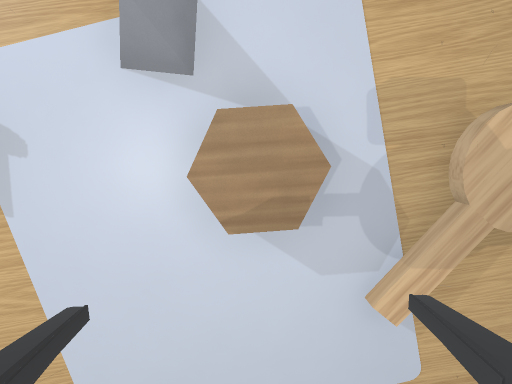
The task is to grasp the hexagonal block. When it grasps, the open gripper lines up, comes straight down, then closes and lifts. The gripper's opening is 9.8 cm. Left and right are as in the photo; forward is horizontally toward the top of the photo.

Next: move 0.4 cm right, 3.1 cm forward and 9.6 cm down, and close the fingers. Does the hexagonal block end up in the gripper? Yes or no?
Yes

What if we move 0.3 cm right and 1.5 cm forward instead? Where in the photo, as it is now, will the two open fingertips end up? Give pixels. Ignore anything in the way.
(95, 265) and (423, 255)

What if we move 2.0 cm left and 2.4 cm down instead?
(72, 275) and (322, 267)

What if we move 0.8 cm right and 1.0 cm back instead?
(117, 341) and (429, 330)

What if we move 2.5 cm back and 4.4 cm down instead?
(146, 304) and (351, 297)

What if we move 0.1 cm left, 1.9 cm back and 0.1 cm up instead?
(89, 370) and (400, 358)

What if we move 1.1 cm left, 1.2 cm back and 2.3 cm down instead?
(96, 306) and (344, 297)

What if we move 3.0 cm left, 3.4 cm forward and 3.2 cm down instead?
(49, 186) and (297, 181)
